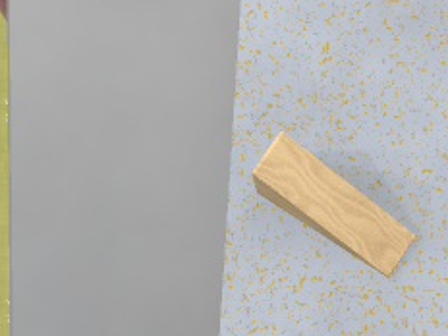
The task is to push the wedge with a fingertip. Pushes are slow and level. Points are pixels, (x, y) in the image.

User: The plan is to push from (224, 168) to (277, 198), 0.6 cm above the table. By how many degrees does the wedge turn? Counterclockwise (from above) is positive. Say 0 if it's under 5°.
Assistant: 9

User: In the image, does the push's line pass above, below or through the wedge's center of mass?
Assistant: Below it

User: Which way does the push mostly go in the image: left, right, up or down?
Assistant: right
